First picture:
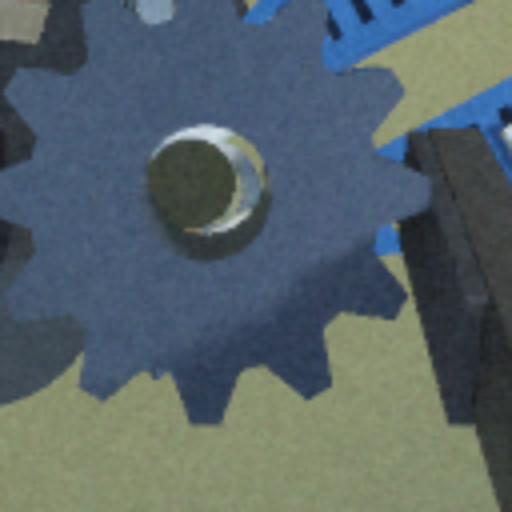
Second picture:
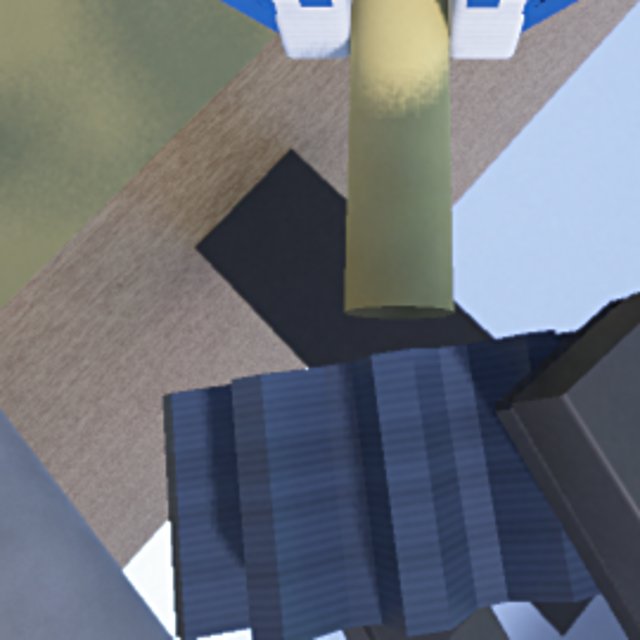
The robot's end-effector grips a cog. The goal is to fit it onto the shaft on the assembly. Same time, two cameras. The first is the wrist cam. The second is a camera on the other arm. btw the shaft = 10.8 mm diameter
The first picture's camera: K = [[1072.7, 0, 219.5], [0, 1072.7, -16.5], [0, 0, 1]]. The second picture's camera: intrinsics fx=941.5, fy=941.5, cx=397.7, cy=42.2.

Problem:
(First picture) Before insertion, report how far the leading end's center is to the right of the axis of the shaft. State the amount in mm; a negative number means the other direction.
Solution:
2.0

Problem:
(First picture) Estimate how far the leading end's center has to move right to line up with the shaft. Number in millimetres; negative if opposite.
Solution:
-2.0

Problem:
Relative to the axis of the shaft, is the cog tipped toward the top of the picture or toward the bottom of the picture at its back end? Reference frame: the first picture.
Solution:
down

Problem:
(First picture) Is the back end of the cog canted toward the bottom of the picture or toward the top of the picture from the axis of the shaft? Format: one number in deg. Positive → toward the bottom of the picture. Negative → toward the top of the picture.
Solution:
8

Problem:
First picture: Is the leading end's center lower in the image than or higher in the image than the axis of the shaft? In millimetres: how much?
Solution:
0.7 mm higher

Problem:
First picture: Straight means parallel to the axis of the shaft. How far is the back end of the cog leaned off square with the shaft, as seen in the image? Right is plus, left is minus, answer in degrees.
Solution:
3°

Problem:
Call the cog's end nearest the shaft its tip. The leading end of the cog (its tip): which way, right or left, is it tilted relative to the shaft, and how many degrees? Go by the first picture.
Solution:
Left, 3°

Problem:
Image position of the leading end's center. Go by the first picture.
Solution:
(205, 175)

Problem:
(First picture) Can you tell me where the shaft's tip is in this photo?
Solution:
(190, 182)

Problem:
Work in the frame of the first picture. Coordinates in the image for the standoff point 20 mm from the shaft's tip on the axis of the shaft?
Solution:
(178, 176)

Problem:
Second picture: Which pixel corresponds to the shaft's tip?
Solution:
(399, 312)

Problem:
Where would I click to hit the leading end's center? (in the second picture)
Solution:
(402, 363)

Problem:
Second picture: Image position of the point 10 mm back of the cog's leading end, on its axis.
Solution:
(418, 478)

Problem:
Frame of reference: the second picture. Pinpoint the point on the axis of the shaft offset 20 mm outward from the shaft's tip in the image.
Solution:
(399, 541)

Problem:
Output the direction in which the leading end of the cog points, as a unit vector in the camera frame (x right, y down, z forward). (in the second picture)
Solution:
[-0.14, -0.92, 0.36]

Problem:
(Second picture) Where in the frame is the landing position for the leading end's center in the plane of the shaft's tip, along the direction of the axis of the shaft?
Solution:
(402, 310)

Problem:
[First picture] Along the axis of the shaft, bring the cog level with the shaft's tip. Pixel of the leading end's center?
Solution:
(207, 176)
